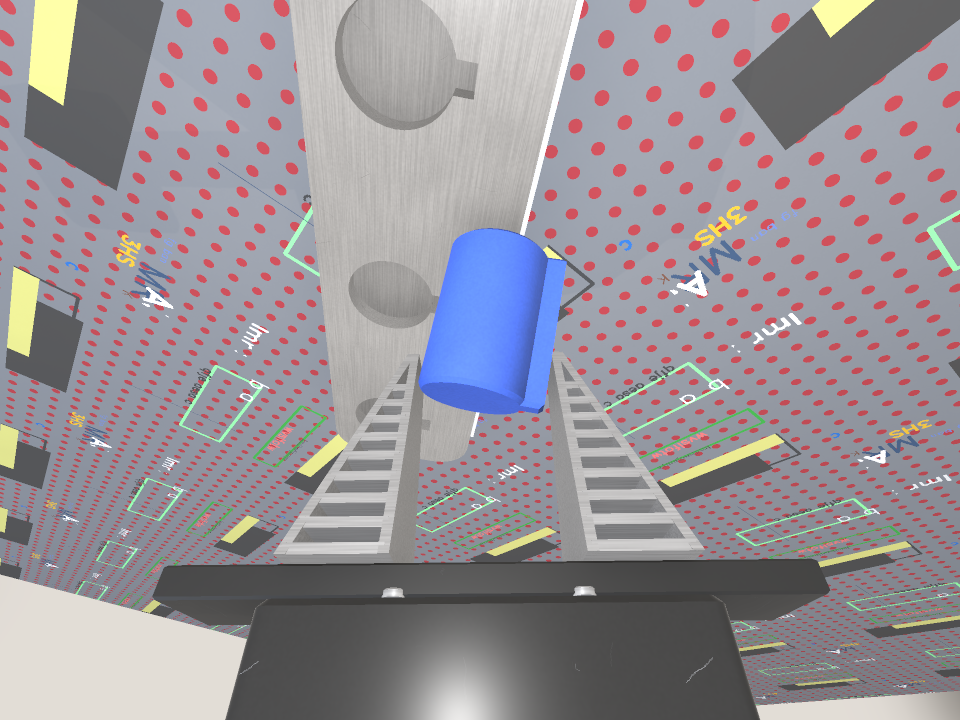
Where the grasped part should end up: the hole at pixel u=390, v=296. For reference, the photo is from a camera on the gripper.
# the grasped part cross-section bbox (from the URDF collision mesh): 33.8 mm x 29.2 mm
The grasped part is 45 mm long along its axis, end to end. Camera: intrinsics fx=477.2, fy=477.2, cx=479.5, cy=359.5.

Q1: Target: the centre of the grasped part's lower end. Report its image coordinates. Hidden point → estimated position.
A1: [500, 256]
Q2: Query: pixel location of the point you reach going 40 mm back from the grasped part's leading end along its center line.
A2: [474, 383]
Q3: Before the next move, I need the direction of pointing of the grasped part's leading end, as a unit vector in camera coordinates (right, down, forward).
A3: [0.19, -0.92, 0.33]
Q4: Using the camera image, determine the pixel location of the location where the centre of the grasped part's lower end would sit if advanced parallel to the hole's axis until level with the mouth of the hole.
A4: [502, 241]
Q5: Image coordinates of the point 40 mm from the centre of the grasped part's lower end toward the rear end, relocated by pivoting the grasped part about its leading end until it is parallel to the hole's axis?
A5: [490, 350]
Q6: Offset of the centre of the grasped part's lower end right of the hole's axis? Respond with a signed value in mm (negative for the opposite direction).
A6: +31
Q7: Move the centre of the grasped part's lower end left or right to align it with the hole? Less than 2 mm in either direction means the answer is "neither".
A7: left
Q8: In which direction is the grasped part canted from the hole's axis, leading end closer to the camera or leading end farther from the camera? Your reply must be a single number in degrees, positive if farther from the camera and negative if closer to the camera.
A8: -25
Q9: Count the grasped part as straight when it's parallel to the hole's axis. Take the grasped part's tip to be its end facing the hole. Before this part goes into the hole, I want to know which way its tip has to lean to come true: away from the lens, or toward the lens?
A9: Away from the lens
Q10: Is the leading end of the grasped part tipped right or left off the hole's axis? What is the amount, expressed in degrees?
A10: 0 degrees
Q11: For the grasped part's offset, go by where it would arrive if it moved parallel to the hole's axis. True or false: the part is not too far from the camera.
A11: True
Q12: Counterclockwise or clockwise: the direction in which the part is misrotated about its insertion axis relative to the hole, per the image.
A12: counterclockwise
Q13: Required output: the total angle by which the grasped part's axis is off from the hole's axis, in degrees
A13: 25 degrees
